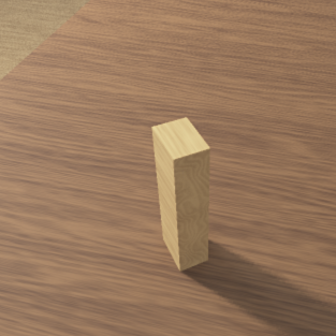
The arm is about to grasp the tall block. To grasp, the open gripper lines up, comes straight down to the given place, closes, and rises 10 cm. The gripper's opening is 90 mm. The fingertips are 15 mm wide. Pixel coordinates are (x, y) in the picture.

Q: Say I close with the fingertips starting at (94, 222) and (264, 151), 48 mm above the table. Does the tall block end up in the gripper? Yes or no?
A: Yes
